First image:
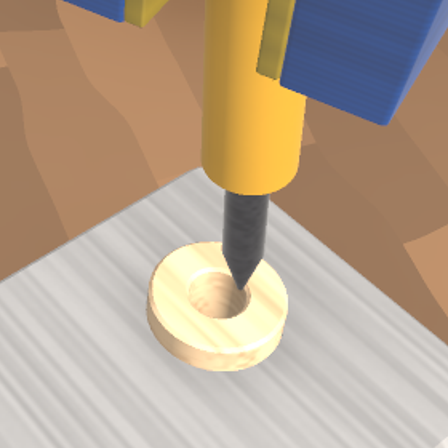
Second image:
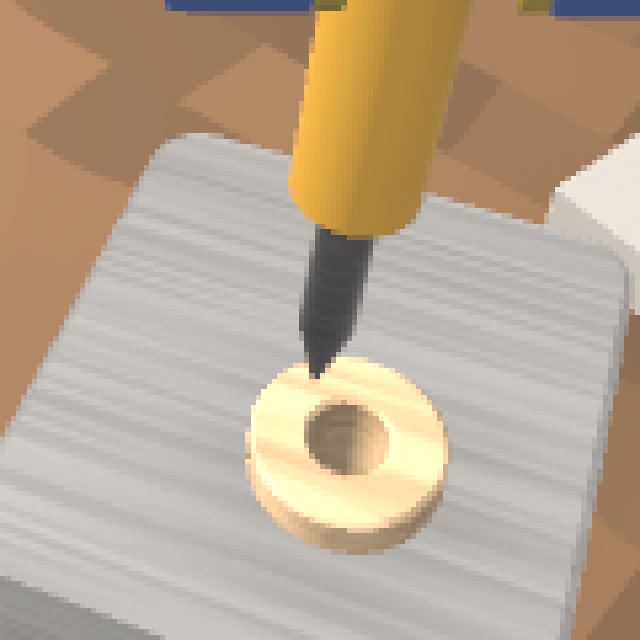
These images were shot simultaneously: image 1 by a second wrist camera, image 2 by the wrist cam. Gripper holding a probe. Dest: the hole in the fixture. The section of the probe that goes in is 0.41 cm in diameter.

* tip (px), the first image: [240, 287]
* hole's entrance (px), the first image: [218, 292]
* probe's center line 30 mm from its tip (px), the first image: [255, 68]
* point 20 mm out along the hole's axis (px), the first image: [241, 161]
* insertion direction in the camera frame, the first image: [0.02, 0.74, 0.67]
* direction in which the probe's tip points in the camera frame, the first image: [0.10, 0.73, 0.68]
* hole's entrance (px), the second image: [349, 436]
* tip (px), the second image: [314, 377]
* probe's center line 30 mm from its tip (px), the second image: [383, 57]
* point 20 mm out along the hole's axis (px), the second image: [379, 261]
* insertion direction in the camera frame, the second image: [0.02, 0.74, 0.67]
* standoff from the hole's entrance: 4.7 mm
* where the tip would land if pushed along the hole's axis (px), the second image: [309, 414]
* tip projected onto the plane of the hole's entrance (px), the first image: [234, 315]

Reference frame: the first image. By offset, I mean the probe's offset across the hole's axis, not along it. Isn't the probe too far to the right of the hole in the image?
Yes

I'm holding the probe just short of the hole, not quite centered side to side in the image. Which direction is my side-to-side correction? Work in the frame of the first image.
Leftward.

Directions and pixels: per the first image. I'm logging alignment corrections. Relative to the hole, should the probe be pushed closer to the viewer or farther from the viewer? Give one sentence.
It should be pushed farther from the viewer.

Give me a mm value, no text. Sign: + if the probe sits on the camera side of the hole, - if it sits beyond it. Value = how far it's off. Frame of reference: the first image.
2.5

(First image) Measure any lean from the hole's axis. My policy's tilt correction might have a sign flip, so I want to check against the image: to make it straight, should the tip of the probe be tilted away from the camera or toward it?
The tip should be tilted toward the camera.

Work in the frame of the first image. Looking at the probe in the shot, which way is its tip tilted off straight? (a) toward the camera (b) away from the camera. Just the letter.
b

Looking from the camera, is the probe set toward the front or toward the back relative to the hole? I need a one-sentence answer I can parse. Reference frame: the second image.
It is set toward the back.

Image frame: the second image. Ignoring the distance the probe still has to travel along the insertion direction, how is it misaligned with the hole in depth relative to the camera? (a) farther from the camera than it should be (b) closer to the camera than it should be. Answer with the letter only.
a
